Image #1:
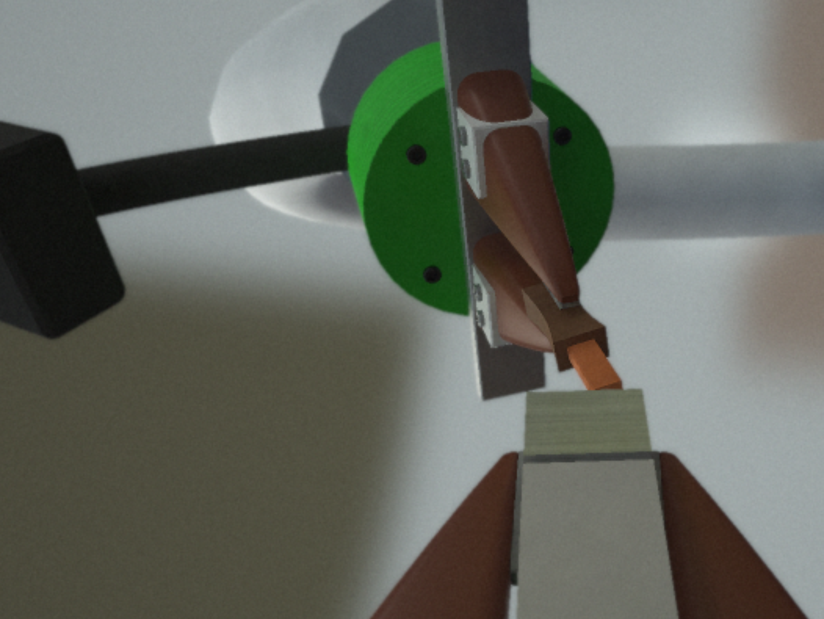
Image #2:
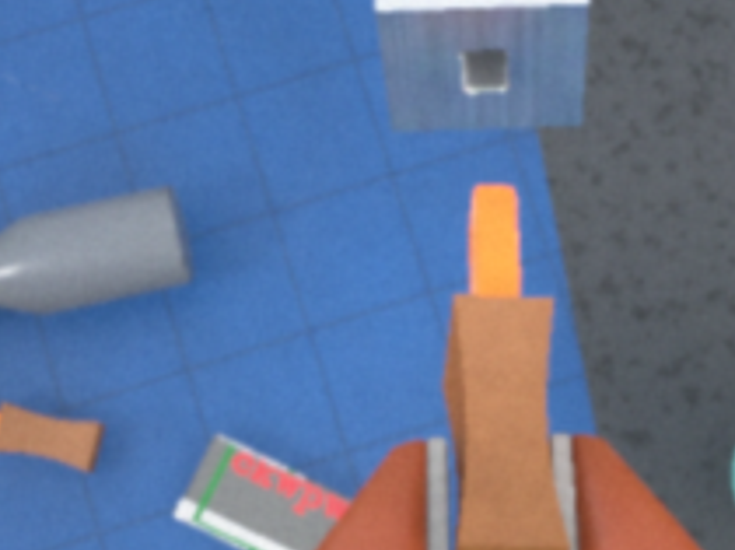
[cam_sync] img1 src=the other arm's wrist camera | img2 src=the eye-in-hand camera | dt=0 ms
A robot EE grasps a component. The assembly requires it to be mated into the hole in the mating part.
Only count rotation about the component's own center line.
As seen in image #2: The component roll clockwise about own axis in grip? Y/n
yes
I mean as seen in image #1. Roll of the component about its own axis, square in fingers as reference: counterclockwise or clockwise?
counterclockwise
